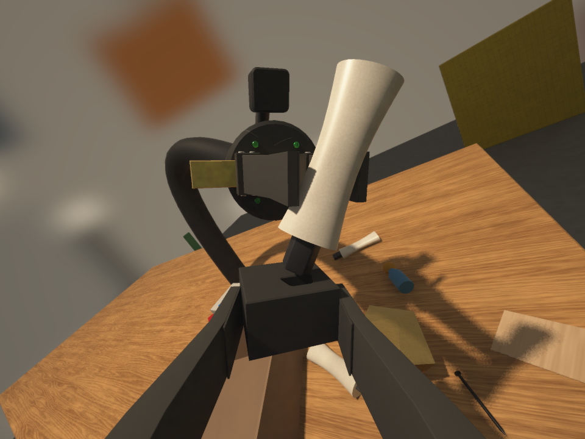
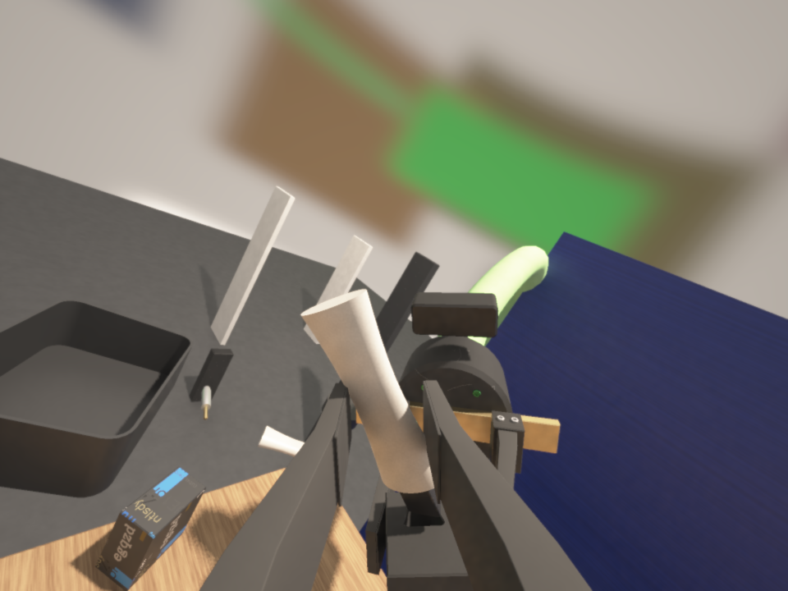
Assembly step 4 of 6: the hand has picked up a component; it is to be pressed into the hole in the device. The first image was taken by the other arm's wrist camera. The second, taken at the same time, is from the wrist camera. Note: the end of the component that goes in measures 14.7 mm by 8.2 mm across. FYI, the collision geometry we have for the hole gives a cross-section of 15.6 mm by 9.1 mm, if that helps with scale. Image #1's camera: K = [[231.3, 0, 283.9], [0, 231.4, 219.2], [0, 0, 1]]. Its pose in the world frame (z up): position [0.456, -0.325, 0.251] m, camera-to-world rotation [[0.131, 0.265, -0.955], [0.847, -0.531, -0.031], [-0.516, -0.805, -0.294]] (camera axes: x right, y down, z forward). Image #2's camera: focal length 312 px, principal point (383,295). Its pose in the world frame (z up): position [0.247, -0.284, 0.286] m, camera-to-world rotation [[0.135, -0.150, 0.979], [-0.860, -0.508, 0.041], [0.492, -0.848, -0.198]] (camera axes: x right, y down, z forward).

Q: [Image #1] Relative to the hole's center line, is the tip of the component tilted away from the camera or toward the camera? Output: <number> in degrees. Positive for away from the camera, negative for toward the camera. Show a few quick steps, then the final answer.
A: If it were straight, the component would be seen about 65° from end-on
It's seen about 73° from end-on
Its rear end leans 73 - 65 = 8° away from the camera, so its tip points toward the camera
Answer: -8
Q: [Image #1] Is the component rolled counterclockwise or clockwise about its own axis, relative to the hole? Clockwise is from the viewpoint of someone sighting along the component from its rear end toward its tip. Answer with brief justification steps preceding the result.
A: Across its tip, its midline runs from (281,265) to (307,276)
Matched to the hole, that would run from (282,267) to (306,273)
So it's rolled about 29° clockwise
Answer: clockwise
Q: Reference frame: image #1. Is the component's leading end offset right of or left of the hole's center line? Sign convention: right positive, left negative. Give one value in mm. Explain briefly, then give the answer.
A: Tip at (294,270), hole at (298,279)
Gap along the axis ≈ 4.6 mm
Pushed straight in, it lands at (294,279)
Its miss has a component of 4.4 px left
Scale that way ≈ 2.12 px/mm
Offset = 4.4 / 2.12 = 2.1 mm
Answer: -2.1
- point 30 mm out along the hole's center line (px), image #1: (298,217)
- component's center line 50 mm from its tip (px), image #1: (333,168)
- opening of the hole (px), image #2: (422,514)
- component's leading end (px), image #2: (427,506)
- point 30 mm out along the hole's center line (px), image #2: (422,449)
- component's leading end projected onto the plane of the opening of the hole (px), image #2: (427,516)
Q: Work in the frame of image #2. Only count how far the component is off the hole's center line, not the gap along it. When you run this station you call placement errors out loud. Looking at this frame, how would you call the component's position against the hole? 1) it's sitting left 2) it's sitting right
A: 2
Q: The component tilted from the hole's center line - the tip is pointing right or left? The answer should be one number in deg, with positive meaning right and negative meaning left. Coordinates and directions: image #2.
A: 21
